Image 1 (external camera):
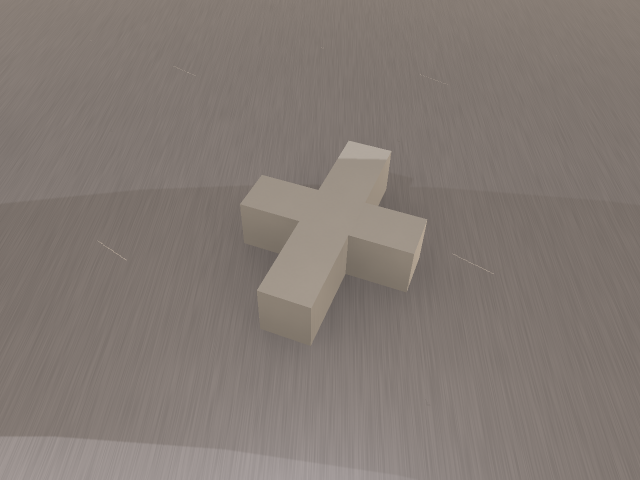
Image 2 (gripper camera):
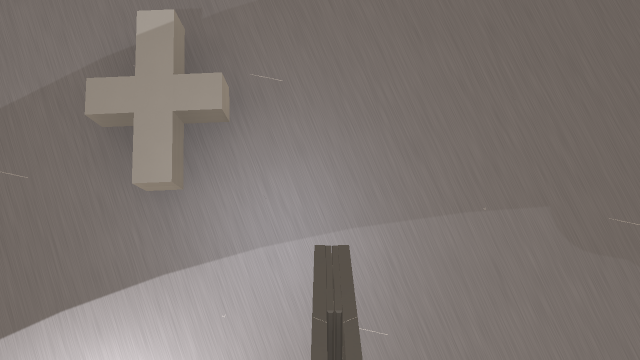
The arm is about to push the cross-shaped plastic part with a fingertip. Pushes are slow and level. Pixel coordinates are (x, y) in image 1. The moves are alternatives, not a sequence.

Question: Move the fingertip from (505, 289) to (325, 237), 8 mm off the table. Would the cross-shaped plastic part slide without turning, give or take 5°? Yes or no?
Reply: Yes

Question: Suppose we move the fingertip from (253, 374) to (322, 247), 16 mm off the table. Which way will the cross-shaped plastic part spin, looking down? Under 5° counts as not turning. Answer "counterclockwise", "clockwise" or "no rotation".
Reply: no rotation

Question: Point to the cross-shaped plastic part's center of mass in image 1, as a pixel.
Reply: (331, 231)

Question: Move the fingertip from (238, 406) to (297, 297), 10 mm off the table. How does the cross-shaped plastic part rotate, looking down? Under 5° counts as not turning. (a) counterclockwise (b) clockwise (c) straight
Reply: c

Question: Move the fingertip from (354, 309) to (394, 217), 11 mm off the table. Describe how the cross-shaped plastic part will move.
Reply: It slides, and turns counterclockwise by about 35° (seen from above).

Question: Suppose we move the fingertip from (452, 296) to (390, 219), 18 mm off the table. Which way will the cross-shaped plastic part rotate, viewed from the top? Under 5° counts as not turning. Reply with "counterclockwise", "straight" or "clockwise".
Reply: counterclockwise

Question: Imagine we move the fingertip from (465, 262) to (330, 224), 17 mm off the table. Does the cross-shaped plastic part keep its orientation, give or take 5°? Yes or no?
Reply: Yes

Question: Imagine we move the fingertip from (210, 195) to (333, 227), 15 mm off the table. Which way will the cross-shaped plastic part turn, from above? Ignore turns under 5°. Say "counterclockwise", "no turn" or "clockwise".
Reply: no turn

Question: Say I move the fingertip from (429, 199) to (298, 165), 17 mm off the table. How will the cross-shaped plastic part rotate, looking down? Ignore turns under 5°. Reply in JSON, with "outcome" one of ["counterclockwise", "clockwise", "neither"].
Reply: {"outcome": "counterclockwise"}

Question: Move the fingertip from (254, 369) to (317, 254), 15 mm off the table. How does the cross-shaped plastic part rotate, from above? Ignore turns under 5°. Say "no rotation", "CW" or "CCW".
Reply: no rotation

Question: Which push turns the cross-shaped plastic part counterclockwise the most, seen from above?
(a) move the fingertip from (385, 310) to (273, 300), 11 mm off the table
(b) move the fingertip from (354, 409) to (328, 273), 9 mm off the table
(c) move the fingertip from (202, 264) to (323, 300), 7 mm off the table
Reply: (c)

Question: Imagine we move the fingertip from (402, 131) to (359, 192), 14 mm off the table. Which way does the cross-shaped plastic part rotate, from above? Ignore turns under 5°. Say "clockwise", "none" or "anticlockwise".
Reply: none
